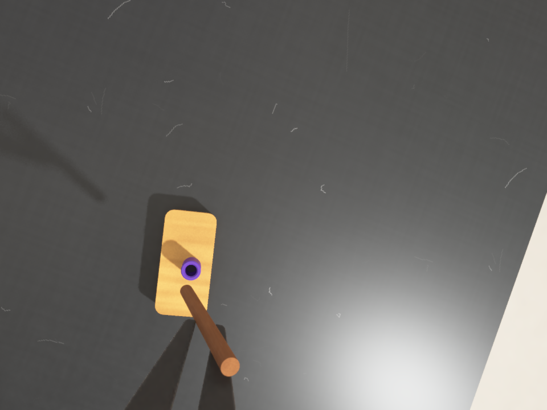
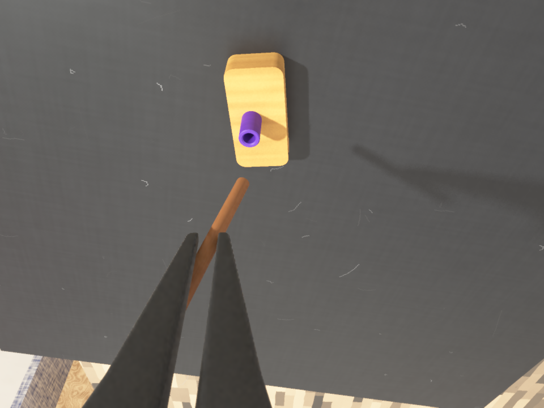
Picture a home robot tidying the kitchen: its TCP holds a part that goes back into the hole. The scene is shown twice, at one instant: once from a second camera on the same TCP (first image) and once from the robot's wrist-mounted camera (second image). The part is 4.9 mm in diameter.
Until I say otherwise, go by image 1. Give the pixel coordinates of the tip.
(186, 290)

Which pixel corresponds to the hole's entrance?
(190, 270)

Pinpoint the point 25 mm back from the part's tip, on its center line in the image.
(198, 312)

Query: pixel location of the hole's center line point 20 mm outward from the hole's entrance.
(189, 277)

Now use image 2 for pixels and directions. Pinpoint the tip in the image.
(242, 182)

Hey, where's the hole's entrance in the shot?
(249, 139)

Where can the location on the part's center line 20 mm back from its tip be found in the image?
(225, 216)

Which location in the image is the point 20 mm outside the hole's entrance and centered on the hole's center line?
(245, 168)

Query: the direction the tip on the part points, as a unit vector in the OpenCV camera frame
[0.26, -0.61, 0.75]

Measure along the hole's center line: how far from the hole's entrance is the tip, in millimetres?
33 mm

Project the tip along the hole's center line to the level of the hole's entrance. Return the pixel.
(249, 132)

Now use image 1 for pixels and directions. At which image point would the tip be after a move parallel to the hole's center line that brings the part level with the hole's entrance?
(188, 277)

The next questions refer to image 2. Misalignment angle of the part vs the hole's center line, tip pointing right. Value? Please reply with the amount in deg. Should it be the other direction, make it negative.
13

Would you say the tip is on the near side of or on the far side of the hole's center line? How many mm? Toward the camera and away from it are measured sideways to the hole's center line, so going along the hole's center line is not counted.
3 mm to the near side

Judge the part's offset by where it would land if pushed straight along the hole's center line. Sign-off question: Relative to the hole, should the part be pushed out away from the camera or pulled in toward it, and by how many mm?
Out away from the camera, 3 mm

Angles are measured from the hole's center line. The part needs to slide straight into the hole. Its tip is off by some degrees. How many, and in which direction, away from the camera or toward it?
3 degrees, away from the camera.

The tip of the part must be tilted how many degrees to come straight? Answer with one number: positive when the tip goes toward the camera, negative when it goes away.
+3°

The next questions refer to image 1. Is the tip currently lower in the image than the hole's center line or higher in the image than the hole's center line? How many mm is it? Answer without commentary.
3 mm lower

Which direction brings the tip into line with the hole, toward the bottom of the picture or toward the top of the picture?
up
